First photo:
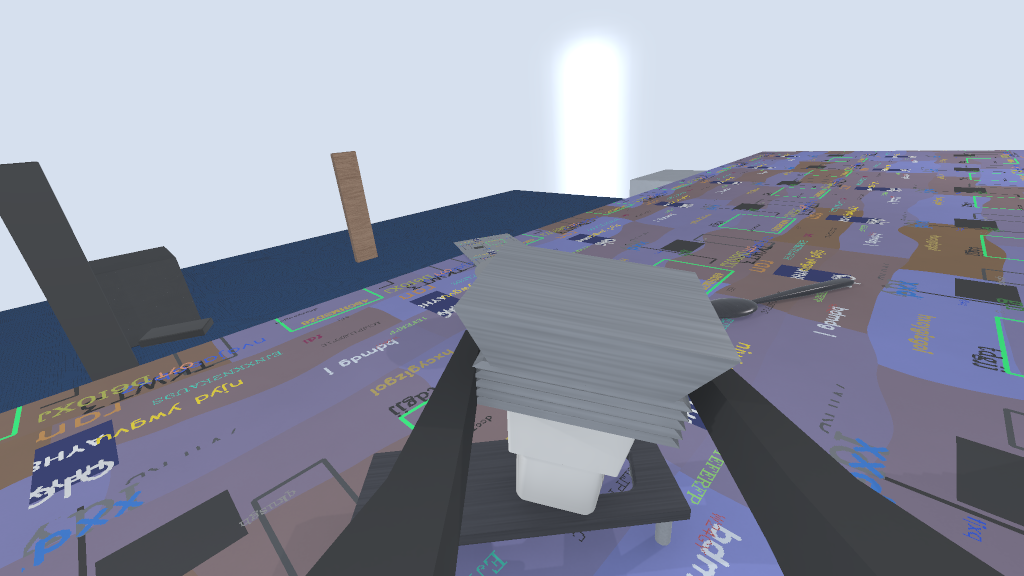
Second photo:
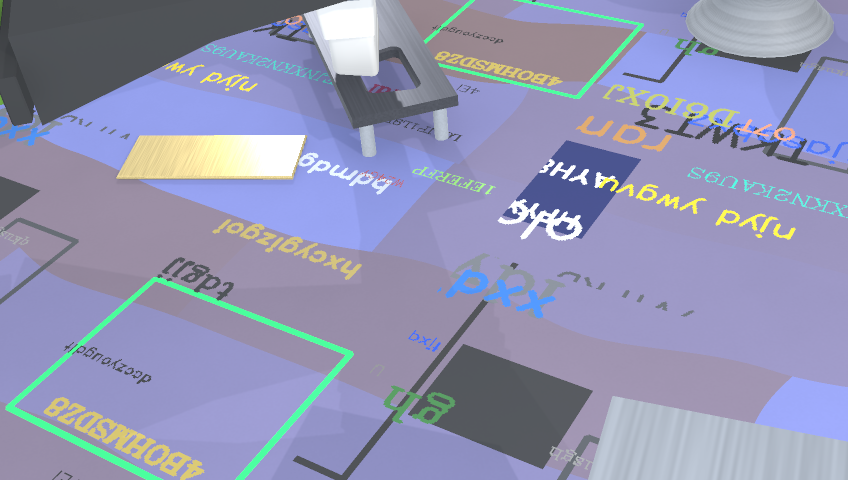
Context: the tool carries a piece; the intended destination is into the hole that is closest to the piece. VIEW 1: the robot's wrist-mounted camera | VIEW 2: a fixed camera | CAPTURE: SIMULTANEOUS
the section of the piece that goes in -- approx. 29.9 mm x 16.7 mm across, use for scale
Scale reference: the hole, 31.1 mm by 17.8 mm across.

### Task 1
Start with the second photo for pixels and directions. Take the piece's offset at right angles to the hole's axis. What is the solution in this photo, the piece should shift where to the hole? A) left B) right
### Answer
B
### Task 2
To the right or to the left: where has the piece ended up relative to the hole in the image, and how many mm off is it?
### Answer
To the left, 9.4 mm
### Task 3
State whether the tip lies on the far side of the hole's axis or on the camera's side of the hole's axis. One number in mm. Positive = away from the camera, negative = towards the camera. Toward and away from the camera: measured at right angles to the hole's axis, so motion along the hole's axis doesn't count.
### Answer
+11.4
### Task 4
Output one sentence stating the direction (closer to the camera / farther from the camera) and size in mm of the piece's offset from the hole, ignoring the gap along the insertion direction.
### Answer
The piece is 11.4 mm farther from the camera.
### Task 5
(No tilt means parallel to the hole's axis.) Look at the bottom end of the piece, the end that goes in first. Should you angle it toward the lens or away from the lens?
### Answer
toward
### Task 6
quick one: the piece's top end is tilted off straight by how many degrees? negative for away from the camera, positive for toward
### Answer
+10°
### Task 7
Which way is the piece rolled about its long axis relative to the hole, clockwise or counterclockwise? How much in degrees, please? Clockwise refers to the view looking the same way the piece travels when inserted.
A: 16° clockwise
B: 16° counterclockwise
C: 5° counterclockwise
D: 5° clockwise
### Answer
A
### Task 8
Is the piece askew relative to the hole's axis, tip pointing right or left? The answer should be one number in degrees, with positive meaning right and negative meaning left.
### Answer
+1
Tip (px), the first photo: (556, 486)
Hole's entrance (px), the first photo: (590, 470)
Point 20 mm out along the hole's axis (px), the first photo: (590, 424)
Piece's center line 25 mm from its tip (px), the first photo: (567, 427)
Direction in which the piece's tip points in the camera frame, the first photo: [-0.10, 0.90, 0.41]
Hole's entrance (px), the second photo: (384, 70)
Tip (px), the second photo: (356, 52)
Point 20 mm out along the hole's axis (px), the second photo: (379, 21)
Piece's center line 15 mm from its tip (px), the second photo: (351, 19)
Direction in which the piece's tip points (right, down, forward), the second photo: [0.08, 0.66, 0.75]
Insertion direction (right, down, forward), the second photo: [0.08, 0.78, 0.62]
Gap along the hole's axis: 2.5 mm
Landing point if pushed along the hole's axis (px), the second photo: (357, 58)
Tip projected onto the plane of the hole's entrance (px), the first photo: (556, 491)
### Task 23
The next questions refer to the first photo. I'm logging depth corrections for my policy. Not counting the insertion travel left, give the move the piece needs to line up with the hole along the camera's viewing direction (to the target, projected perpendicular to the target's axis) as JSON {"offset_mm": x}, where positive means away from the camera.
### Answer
{"offset_mm": 9.2}
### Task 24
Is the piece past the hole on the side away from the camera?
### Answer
No
